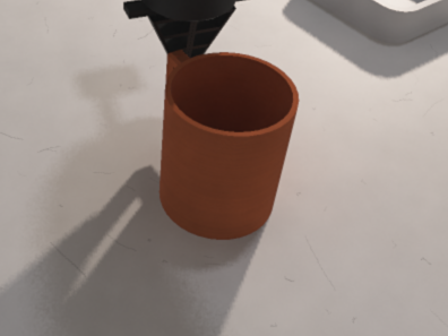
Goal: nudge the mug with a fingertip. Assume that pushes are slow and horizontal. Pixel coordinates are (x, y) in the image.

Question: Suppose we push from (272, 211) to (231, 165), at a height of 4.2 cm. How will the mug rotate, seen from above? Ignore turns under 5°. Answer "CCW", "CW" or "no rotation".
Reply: no rotation
